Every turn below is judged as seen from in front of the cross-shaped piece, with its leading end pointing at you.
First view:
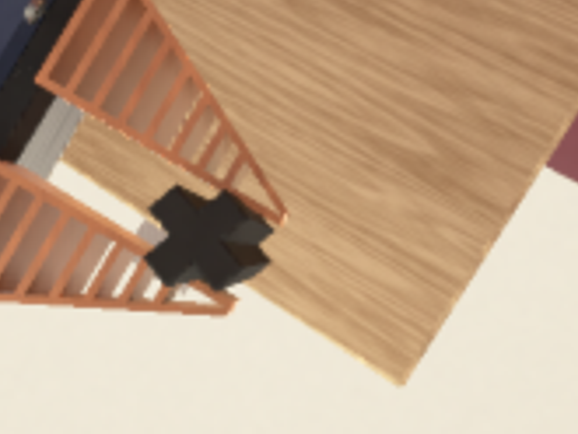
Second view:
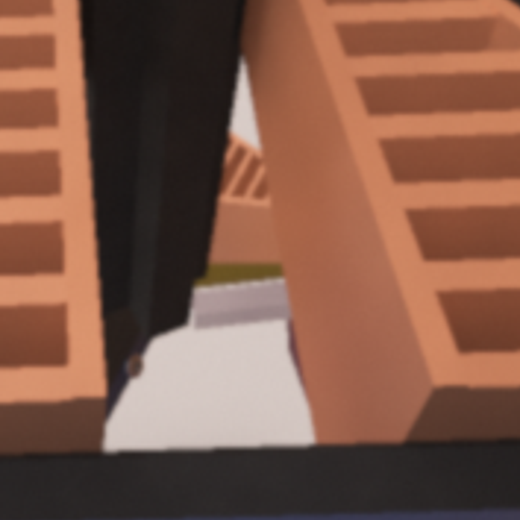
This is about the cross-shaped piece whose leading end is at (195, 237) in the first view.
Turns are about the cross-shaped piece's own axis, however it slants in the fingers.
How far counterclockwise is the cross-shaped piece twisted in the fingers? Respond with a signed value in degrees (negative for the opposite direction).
-20
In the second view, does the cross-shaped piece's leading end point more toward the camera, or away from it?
away
